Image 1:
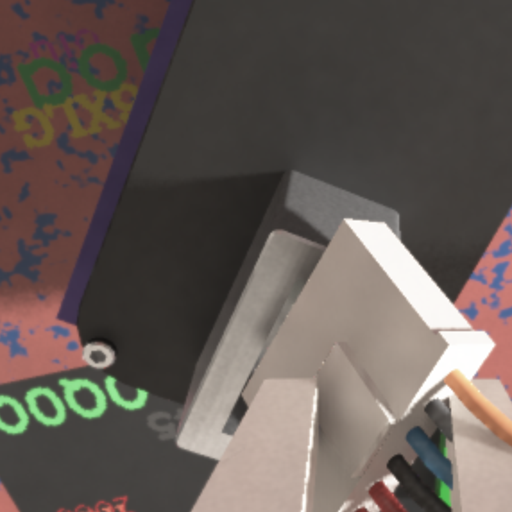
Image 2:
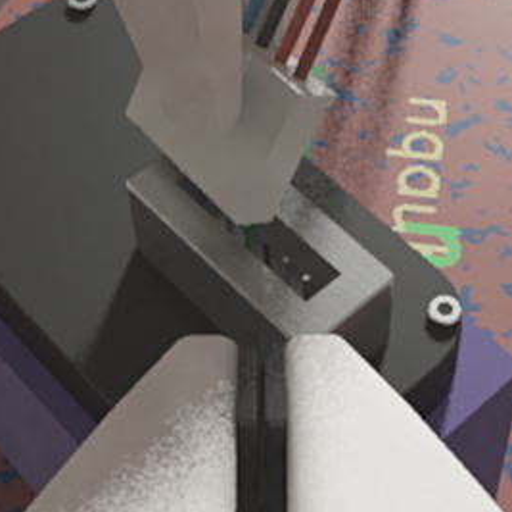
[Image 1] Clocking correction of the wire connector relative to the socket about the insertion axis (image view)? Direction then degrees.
CCW 5 deg
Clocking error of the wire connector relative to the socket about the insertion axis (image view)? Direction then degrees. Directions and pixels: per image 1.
CW 5 deg
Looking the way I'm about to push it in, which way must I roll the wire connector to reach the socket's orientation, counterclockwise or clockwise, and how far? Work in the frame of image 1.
Counterclockwise, 5°.
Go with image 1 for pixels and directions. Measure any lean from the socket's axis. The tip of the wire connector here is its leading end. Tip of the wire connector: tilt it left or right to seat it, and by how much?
Right by 33°
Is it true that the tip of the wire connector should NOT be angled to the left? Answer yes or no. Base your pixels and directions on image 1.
yes
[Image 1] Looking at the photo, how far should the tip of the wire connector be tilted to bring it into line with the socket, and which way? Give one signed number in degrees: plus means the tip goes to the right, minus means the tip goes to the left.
33°
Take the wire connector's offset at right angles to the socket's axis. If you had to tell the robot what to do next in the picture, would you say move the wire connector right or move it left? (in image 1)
I'd say move it left.
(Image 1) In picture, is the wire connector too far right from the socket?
Yes
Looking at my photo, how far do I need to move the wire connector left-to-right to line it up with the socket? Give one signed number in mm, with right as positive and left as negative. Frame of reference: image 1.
-2.6 mm
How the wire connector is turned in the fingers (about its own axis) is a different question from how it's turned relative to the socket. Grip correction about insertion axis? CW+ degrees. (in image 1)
-34°
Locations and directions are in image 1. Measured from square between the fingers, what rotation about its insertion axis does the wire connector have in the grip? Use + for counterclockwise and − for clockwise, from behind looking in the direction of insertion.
-34°
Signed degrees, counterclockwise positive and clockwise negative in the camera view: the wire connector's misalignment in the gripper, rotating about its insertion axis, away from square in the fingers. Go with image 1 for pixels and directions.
-34°
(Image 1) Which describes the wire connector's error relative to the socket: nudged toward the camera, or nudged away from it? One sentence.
It's nudged toward the camera.
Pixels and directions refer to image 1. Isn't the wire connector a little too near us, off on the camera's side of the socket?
Yes
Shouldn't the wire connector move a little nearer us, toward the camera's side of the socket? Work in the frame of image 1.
No
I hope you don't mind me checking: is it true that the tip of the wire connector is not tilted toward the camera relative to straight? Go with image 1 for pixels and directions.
No
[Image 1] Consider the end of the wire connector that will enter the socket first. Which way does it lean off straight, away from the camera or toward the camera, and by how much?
Toward the camera, 9°
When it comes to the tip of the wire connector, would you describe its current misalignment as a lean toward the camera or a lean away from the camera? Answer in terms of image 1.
Toward
